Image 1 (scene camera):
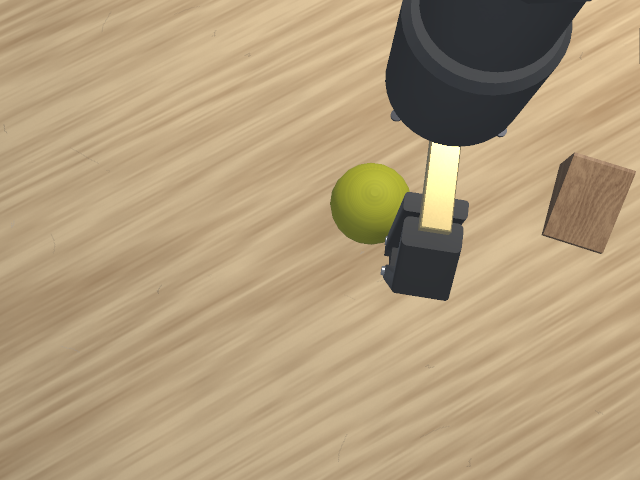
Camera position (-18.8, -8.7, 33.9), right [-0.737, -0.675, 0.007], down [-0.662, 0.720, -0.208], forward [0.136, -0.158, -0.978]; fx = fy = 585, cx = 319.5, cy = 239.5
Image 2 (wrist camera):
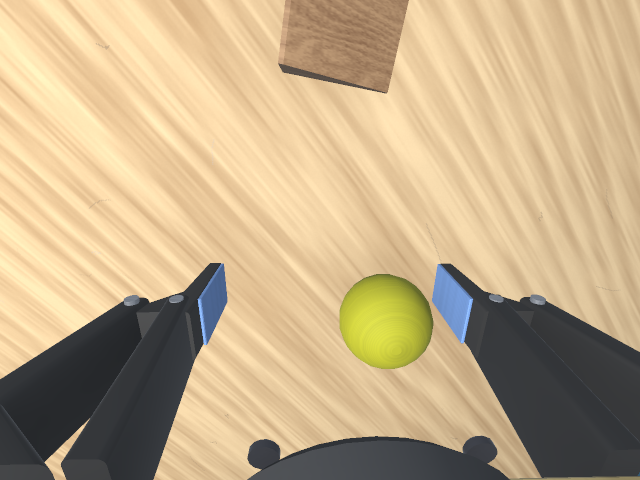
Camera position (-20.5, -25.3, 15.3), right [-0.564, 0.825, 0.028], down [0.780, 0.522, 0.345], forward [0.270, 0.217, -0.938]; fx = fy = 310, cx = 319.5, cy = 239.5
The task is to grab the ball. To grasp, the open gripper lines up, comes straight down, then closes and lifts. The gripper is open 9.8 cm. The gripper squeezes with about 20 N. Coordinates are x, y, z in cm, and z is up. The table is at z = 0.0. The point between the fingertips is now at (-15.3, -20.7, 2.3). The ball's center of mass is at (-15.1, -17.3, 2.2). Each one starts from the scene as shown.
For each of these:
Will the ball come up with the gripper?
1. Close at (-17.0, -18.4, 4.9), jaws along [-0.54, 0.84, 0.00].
No.
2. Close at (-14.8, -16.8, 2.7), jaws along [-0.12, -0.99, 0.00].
Yes.
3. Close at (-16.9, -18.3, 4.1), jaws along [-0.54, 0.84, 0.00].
No.
